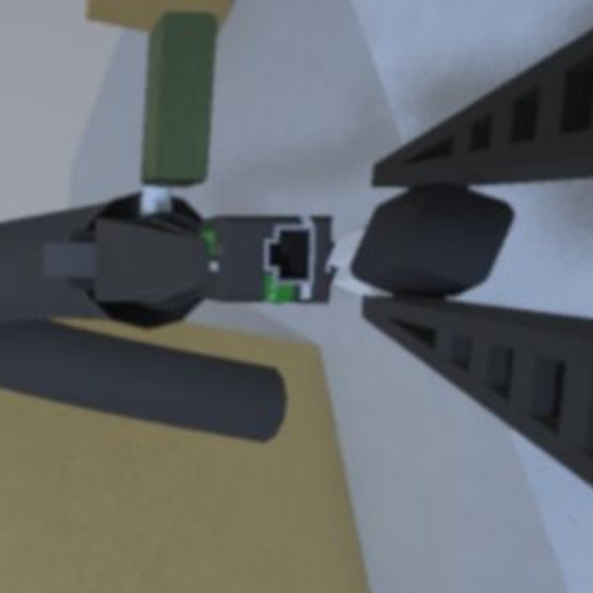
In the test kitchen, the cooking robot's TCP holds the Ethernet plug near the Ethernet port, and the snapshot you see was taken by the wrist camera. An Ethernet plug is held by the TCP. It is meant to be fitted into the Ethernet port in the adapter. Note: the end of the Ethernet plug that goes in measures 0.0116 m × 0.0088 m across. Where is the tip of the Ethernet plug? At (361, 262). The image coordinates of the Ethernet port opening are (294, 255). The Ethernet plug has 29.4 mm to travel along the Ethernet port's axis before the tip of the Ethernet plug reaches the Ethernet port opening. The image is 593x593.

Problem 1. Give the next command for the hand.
Tilt the Ethernet plug's back end 7.6° toward the bottom of the picture and 5.0° away from the viewer, pivoting on its leading end. Twist it 23.2° anticlockwise, as seen from its back end. Move the Ethernet plug 1.6 mm toward the top of the picture and 1.1 mm toward the viewer. Then guide it straight in.
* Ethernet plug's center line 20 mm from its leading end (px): (414, 246)
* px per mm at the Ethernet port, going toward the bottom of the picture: 4.2
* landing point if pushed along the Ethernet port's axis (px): (298, 261)
